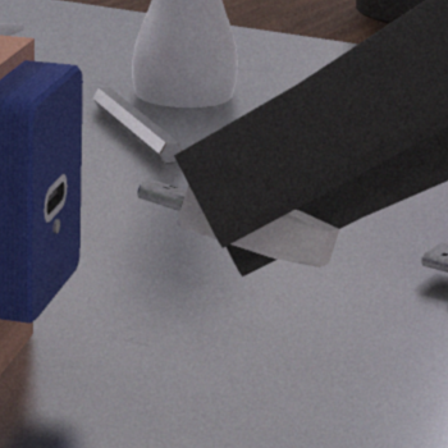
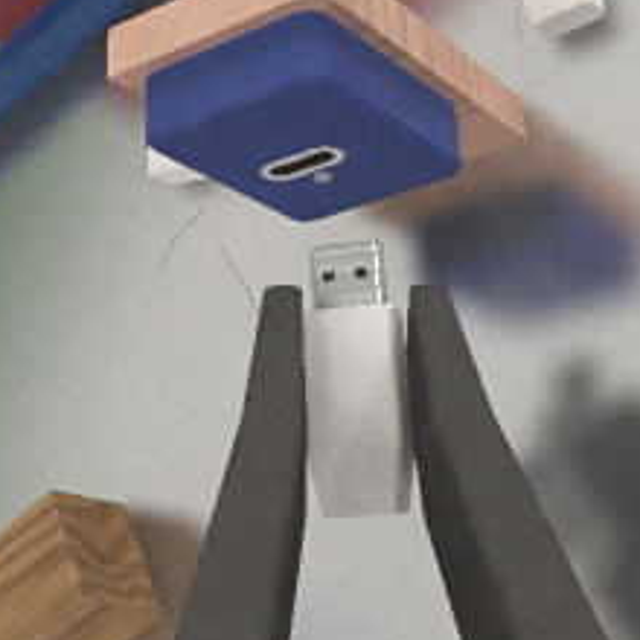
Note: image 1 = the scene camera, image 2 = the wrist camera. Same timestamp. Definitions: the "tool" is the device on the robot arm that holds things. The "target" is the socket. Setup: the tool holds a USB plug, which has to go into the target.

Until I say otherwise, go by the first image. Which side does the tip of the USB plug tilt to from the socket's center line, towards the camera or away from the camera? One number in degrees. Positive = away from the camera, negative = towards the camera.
+3
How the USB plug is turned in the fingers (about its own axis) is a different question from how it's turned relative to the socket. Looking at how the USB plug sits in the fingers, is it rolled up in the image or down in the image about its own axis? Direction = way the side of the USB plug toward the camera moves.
down
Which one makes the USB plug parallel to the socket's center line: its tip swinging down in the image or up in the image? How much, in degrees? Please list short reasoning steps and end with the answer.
Tip at (145, 188)
20 mm back along its center line: (277, 231)
If it were straight, that would be at (283, 204)
The difference has a component of 27.7 px down in the image
At about 7.13 px/mm, that's 27.7 / 7.13 = 3.9 mm
Its tail end leans asin(3.9 / 20) = 11° that way, so its tip points up in the image
So: 11° down
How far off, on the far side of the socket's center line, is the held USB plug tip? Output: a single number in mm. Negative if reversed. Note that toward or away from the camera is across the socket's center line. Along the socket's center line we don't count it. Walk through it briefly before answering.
The first image: tip at (145, 188), socket at (55, 198)
The second image: tip at (345, 245), socket at (302, 163)
Let g be the gap along the axis, d the offset away from the first image's camera, and s the offset downward in the first image
s ≈ -2.7 mm
In the first image it looks 12.7 mm out along the axis: 0.96 g + 0.28 d = 12.7
In the second image it looks 4.2 mm across the axis (right is positive): 0.97 d + 0.23 s = 4.2
Solving: g = 11.8 mm, d = 5.0 mm
So: +5.0
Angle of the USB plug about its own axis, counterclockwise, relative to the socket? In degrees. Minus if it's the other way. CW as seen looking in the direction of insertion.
-16
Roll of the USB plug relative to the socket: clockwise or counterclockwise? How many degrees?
16° clockwise
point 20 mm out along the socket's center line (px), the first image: (192, 213)
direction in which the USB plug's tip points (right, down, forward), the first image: [-0.91, -0.30, 0.28]
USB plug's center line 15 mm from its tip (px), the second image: (356, 387)
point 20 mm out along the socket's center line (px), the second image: (313, 331)
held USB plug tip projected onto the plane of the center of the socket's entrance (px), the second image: (337, 147)
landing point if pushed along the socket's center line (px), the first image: (66, 180)
